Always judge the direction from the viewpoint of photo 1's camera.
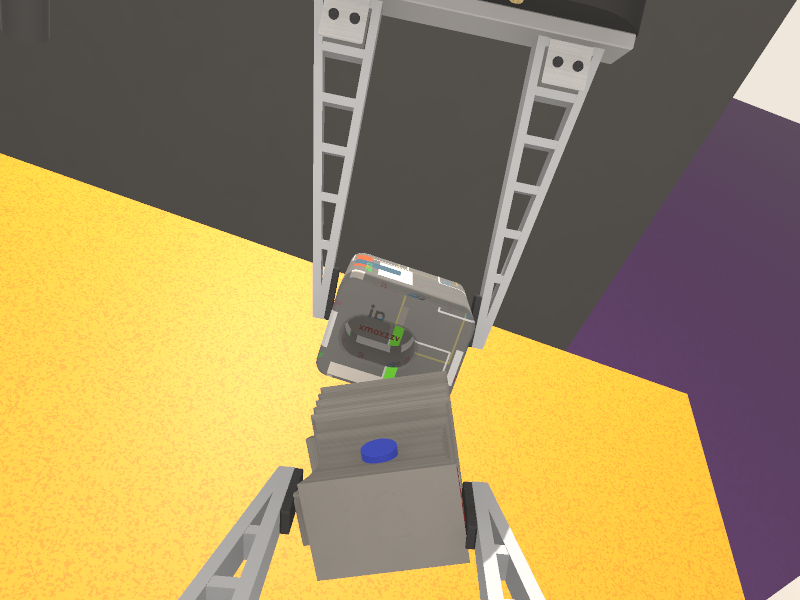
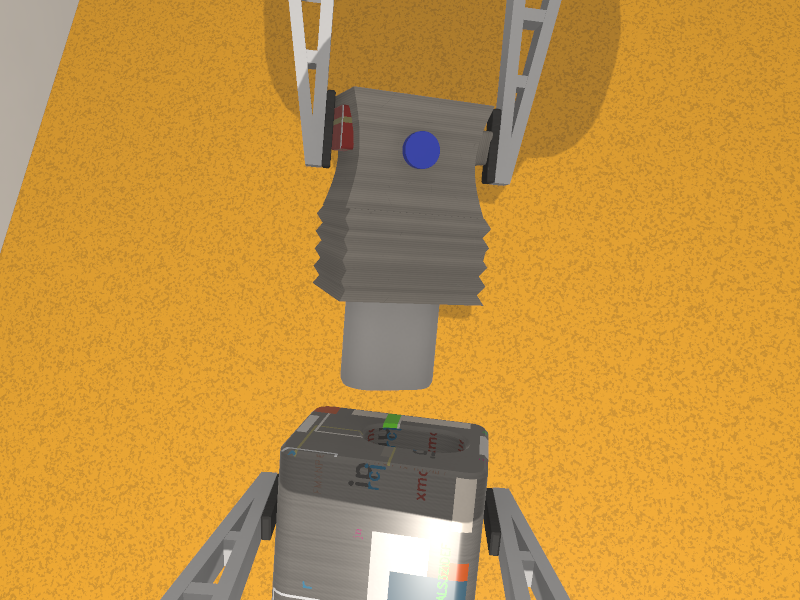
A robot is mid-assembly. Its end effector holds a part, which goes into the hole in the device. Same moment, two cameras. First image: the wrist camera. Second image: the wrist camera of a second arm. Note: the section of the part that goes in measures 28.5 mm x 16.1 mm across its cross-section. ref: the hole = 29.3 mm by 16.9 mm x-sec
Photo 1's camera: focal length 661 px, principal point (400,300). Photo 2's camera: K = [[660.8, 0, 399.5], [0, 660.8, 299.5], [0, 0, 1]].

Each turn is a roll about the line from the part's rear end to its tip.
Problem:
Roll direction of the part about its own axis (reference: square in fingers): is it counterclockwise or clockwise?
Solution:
Counterclockwise
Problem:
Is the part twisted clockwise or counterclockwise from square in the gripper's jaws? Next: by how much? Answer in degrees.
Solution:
13° counterclockwise
